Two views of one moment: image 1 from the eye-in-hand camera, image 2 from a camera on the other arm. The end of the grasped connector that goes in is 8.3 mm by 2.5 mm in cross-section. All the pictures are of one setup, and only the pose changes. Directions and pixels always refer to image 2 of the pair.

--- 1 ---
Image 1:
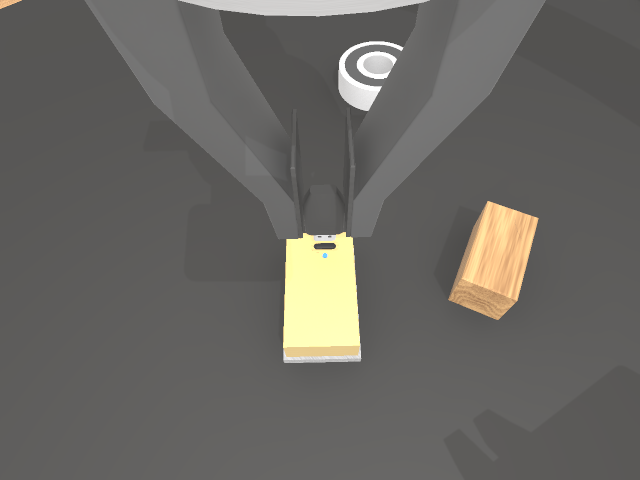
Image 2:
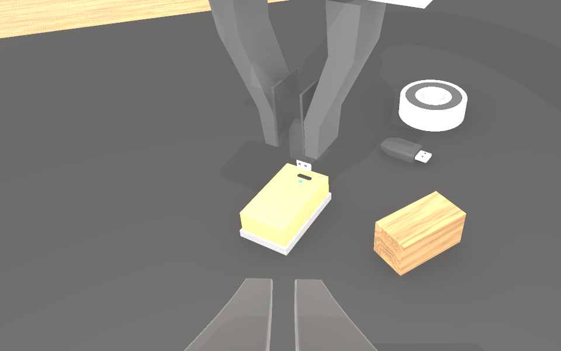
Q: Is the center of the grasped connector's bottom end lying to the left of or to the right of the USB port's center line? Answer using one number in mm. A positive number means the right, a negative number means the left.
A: 0

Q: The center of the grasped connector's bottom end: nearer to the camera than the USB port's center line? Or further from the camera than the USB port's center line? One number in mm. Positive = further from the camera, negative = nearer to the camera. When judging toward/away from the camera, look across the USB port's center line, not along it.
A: 0

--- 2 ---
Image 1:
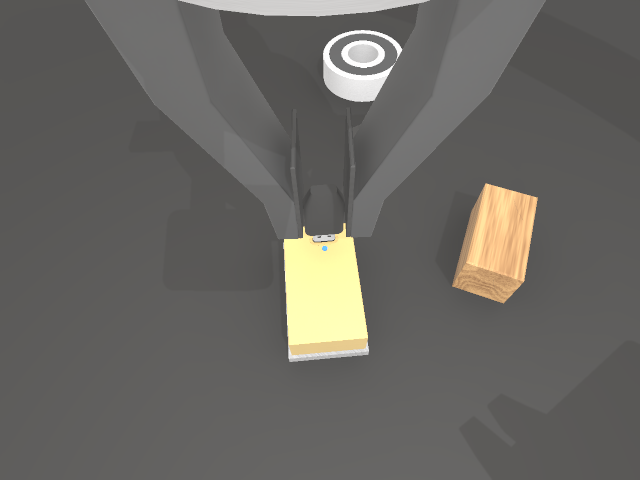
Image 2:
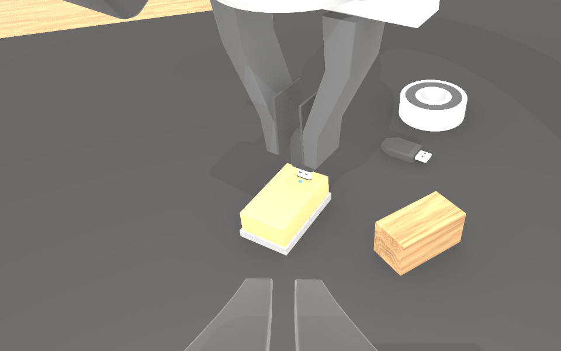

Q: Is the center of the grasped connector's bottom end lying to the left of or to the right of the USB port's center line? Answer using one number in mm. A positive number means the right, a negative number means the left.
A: 0

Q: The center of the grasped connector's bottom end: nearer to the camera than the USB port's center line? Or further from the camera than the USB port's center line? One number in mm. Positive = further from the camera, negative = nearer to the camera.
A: 0

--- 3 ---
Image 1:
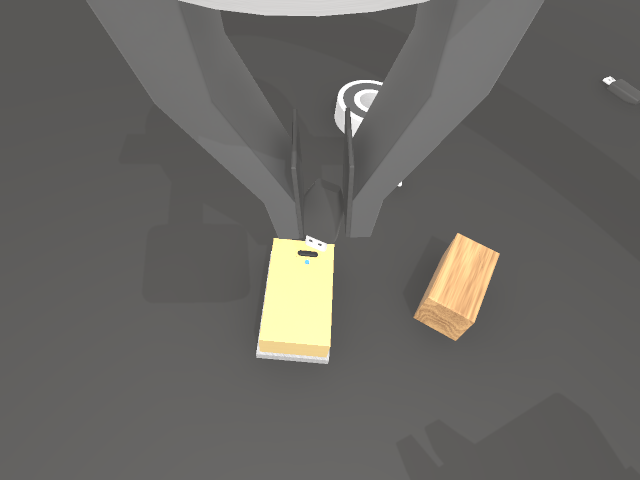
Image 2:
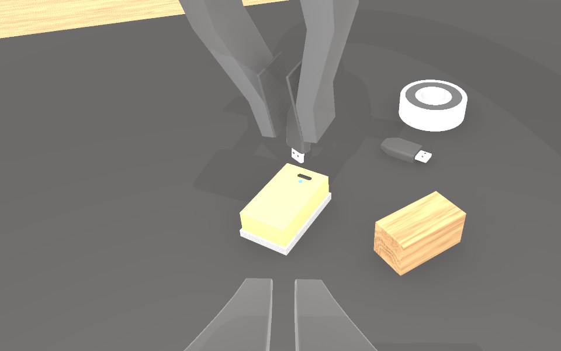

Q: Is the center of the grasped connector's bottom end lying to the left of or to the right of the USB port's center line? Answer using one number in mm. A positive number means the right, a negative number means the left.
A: -3

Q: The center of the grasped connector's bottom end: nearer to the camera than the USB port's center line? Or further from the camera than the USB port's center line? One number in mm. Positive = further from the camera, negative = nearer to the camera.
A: -8

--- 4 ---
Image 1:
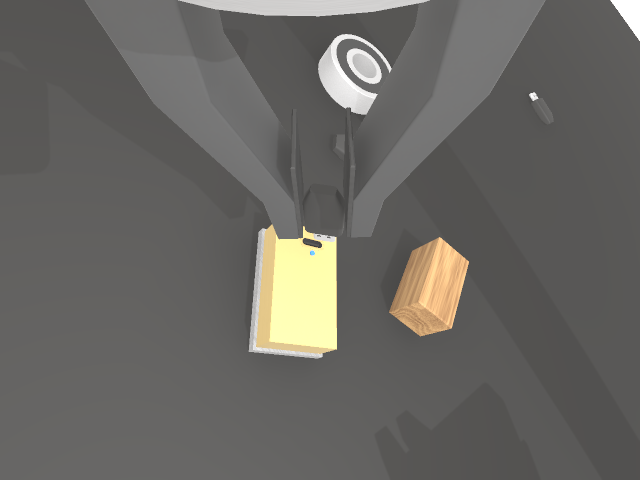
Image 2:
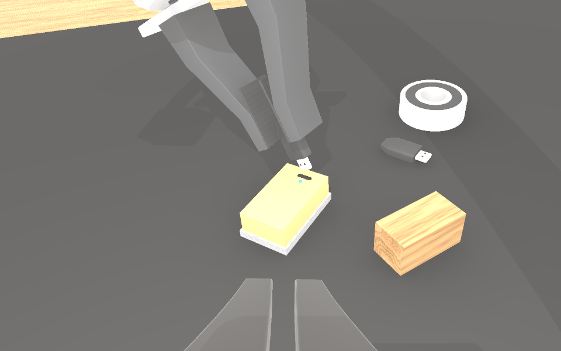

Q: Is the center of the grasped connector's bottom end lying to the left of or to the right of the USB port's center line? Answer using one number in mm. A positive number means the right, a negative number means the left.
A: +1

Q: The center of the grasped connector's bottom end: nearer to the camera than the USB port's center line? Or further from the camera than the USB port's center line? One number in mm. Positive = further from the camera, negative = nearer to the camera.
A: -1
